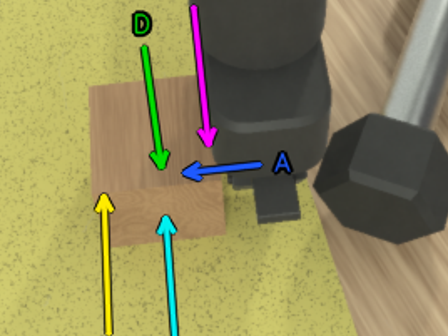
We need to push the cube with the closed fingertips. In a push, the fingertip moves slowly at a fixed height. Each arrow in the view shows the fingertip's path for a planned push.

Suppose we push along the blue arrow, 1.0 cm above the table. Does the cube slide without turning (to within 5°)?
Yes
